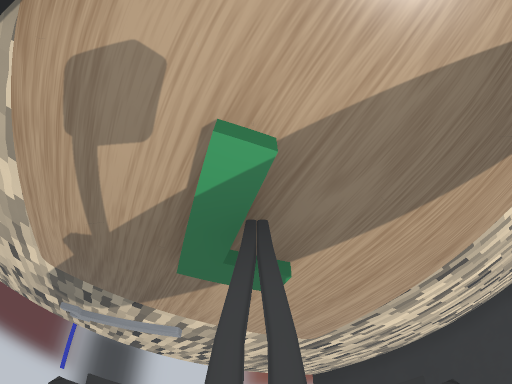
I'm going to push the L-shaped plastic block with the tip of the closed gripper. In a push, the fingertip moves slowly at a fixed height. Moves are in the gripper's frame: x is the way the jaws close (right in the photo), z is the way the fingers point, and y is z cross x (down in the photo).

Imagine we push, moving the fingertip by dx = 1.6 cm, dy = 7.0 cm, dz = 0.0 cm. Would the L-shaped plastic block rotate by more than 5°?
Yes.

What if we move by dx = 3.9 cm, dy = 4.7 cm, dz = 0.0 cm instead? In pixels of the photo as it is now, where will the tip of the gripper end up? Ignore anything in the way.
(312, 272)
